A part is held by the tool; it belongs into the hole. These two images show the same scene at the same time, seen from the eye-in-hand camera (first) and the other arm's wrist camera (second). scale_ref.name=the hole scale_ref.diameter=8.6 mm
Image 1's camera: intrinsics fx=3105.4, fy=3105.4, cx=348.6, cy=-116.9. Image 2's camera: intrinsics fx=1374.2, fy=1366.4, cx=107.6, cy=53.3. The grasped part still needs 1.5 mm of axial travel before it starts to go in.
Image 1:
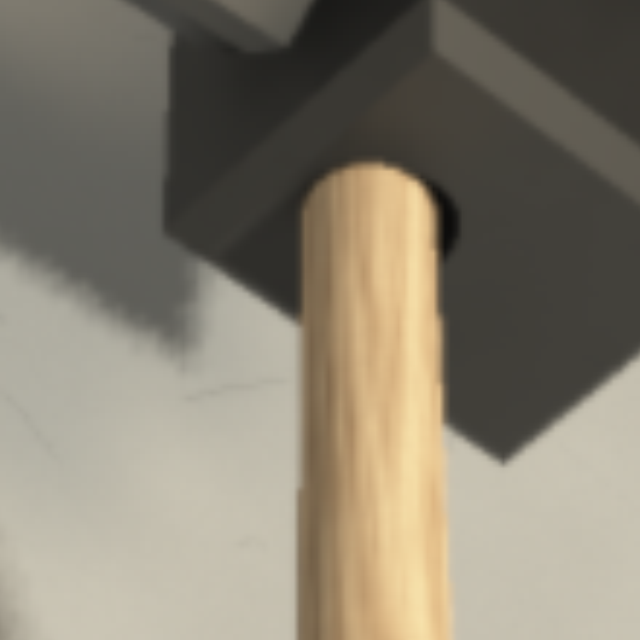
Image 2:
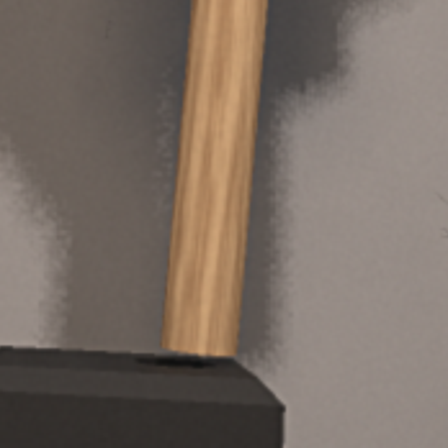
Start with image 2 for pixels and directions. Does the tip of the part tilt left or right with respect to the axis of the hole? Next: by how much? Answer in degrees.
Left, 2°
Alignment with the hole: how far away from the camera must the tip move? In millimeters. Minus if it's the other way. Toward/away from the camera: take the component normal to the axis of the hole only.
0
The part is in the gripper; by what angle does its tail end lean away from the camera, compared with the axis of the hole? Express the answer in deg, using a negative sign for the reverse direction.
-1
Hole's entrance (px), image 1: (390, 226)
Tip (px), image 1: (368, 219)
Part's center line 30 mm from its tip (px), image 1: (372, 563)
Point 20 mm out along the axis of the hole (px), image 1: (402, 453)
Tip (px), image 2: (198, 350)
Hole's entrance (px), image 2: (175, 363)
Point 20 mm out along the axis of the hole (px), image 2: (185, 167)
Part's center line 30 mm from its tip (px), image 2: (224, 60)
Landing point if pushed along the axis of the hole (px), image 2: (197, 364)
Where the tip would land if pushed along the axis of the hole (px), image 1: (367, 203)
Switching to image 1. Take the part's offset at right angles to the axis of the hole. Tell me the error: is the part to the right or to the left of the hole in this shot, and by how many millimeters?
To the left, 1 millimeter
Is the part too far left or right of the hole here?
left
